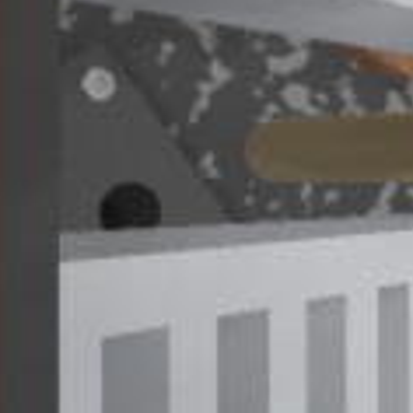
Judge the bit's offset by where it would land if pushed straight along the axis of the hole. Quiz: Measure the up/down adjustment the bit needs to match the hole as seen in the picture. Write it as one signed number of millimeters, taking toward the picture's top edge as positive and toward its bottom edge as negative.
-9.4 mm
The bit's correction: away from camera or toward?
Away from the camera.
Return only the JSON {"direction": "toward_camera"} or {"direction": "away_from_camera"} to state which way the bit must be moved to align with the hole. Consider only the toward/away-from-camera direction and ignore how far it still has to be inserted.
{"direction": "away_from_camera"}
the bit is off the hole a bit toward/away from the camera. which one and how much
toward, 3.7 mm
